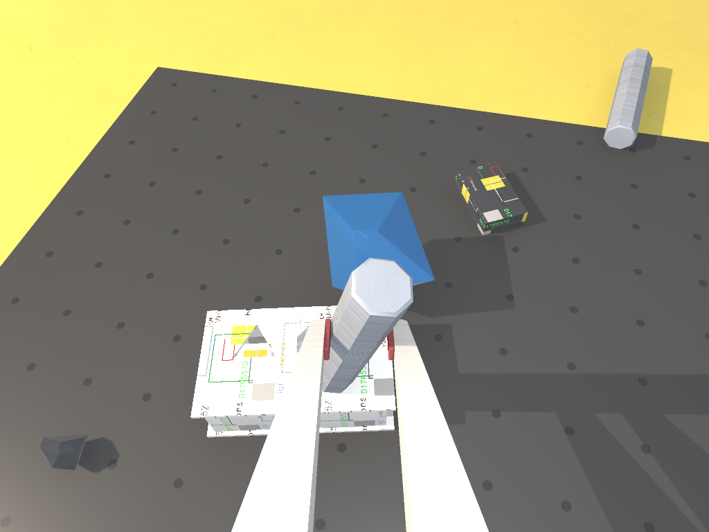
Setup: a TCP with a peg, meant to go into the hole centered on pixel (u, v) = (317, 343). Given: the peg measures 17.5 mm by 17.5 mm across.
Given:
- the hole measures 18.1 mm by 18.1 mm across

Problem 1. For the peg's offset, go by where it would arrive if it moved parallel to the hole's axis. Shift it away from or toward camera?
Away
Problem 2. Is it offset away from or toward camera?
Toward
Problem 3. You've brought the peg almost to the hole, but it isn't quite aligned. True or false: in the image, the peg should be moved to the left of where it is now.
True
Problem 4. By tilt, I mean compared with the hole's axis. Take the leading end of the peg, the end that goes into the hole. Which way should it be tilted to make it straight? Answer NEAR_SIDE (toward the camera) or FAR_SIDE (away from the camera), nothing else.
NEAR_SIDE
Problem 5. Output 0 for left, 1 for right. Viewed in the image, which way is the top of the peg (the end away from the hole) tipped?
1
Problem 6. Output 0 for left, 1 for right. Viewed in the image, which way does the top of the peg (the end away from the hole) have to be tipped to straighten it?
0
